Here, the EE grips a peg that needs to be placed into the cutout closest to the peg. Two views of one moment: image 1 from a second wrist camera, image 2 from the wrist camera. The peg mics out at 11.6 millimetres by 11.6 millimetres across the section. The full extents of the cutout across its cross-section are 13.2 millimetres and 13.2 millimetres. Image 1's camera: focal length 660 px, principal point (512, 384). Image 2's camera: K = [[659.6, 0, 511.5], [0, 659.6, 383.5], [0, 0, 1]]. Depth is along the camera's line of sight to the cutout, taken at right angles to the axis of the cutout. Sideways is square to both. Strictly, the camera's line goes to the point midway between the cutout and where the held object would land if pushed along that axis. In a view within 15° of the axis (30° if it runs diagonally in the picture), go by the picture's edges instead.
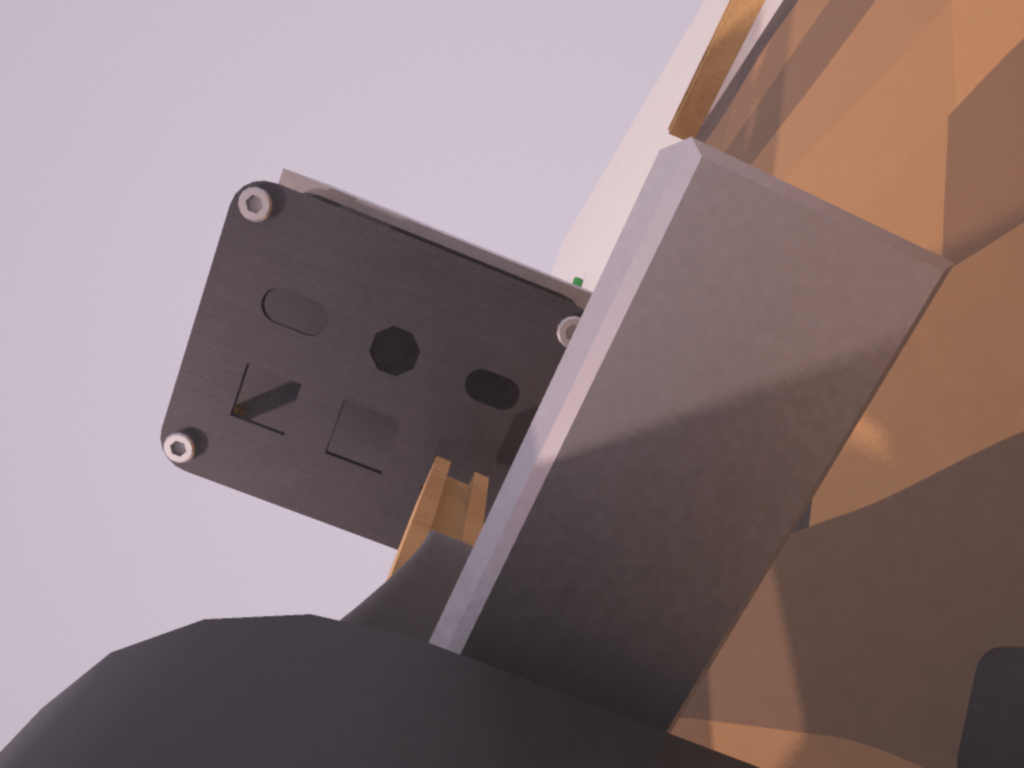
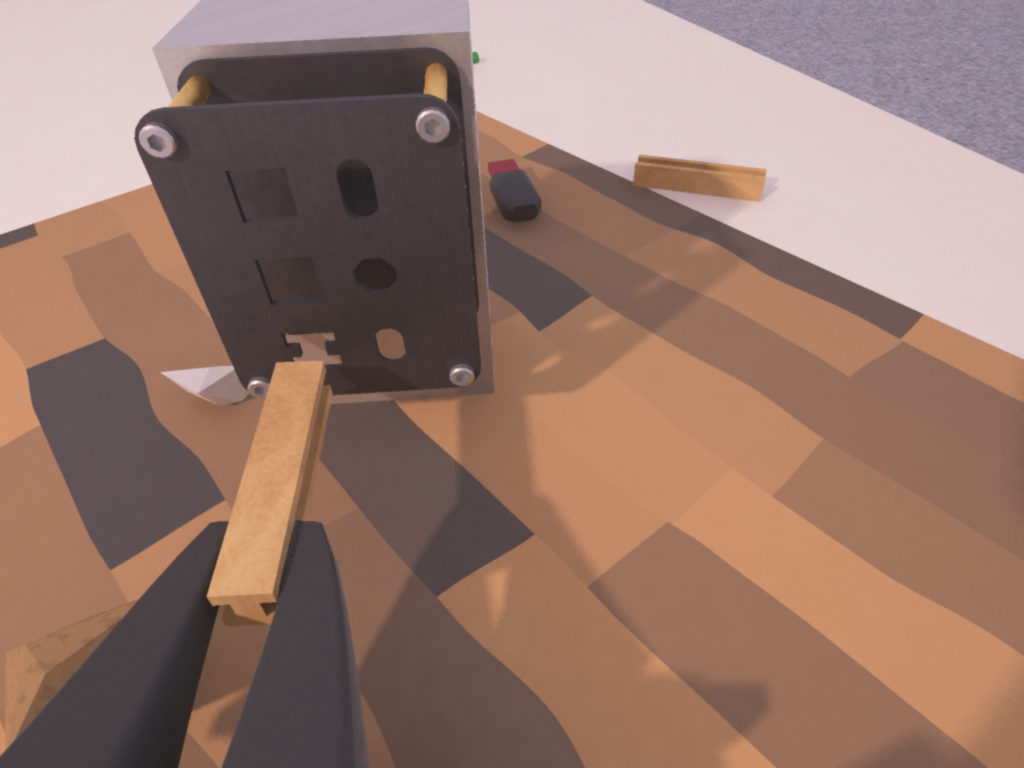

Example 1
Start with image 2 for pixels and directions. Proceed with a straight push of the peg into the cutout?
Yes. It's lined up and straight, so slide it straight in.
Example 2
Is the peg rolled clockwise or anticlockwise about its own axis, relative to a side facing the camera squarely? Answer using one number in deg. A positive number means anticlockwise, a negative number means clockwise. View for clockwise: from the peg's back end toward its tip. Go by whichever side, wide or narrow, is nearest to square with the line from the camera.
+22
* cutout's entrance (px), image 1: (458, 473)
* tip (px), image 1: (452, 491)
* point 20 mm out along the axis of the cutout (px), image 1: (449, 507)
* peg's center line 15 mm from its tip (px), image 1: (444, 520)
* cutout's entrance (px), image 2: (313, 351)
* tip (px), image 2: (305, 378)
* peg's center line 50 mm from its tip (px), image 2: (263, 551)
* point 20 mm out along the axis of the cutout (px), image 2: (300, 405)
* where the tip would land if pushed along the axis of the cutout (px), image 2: (311, 350)
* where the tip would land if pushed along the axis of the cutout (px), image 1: (456, 473)
